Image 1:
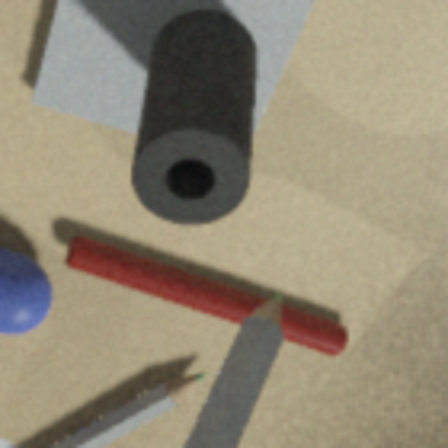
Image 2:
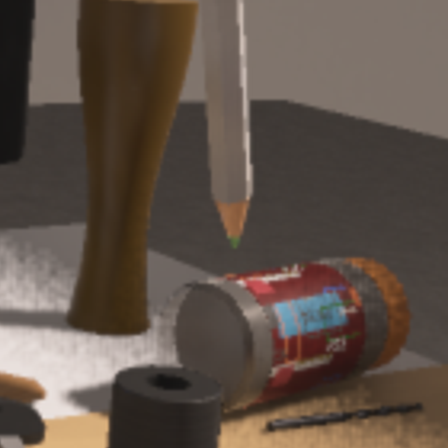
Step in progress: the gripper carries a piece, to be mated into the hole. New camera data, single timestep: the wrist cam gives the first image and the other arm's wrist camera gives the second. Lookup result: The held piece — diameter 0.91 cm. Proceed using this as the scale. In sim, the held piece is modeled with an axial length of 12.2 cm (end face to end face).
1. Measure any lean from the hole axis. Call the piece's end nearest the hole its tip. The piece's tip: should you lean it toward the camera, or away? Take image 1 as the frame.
toward
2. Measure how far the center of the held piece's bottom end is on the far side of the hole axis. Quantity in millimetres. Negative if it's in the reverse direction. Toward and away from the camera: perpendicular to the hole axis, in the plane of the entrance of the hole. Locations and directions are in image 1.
+4.4
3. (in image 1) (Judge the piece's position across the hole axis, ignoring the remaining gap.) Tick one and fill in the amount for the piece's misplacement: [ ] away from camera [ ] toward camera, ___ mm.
Away from camera, 4.4 mm
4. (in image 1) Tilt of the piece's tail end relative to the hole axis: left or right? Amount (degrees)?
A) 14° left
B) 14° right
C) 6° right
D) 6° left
A
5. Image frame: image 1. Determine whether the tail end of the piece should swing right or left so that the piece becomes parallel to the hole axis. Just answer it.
Right
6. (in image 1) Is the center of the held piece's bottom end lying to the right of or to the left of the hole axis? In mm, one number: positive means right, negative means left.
+18.6
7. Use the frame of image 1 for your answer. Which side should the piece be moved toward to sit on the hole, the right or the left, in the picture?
left
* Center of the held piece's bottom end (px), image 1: (278, 294)
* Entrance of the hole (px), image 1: (190, 179)
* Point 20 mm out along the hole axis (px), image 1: (182, 244)
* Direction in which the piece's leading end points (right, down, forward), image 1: [0.39, -0.68, 0.62]
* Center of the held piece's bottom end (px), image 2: (235, 247)
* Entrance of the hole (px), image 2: (168, 382)
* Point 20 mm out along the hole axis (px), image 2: (177, 293)
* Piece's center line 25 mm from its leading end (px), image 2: (229, 141)
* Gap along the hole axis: 27.8 mm
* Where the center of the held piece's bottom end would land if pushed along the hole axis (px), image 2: (220, 366)
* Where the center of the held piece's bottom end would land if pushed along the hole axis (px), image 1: (282, 201)
